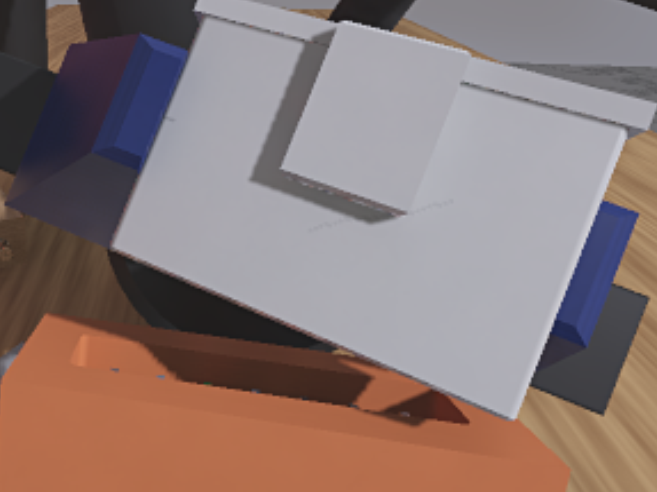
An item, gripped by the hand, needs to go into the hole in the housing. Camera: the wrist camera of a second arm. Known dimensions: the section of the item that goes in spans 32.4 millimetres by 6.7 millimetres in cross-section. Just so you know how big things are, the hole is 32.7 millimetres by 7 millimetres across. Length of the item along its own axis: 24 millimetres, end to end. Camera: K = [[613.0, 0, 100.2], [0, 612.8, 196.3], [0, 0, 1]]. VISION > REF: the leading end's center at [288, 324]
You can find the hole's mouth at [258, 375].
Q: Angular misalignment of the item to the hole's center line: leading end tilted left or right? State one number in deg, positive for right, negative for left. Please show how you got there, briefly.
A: Leading end at [288, 324]
20 mm back along its center line: [377, 102]
If it were straight, that would be at [325, 81]
The difference has a component of 58.6 px right
At about 13.21 px/mm, that's 58.6 / 13.21 = 4.4 mm
Its rear end leans asin(4.4 / 20) = 13° that way, so its leading end points left
So: -13
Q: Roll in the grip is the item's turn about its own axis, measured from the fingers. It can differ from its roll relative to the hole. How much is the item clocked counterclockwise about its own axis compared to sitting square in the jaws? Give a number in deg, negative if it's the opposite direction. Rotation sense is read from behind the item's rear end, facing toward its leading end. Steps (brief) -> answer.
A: Across its leading end, its midline runs from [117, 250] to [501, 416]
Square in the fingers, that would run from [109, 249] to [484, 406]
So it's rolled about 12° clockwise
So: -12
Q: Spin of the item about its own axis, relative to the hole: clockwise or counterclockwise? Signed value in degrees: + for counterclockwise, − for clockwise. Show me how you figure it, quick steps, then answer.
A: Across its leading end, its midline runs from [117, 250] to [501, 416]
Matched to the hole, that would run from [109, 249] to [480, 403]
So it's rolled about 14° clockwise
So: -14
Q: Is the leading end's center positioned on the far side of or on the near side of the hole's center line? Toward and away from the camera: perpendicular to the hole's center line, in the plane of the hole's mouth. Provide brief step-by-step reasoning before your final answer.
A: Leading end at [288, 324], hole at [258, 375]
Gap along the axis ≈ 5.6 mm
Pushed straight in, it lands at [279, 386]
Its miss has a component of 6.5 px to the near side
Scale that way ≈ 4.73 px/mm
Offset = 6.5 / 4.73 = 1.4 mm
So: near side
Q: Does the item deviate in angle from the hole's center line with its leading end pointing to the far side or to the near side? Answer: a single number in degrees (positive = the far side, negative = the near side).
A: -15
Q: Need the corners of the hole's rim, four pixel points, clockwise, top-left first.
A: [81, 334], [438, 386], [474, 426], [67, 364]
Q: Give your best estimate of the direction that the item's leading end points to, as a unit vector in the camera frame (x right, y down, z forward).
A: [-0.38, 0.93, -0.02]
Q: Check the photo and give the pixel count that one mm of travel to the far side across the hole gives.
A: 4.6
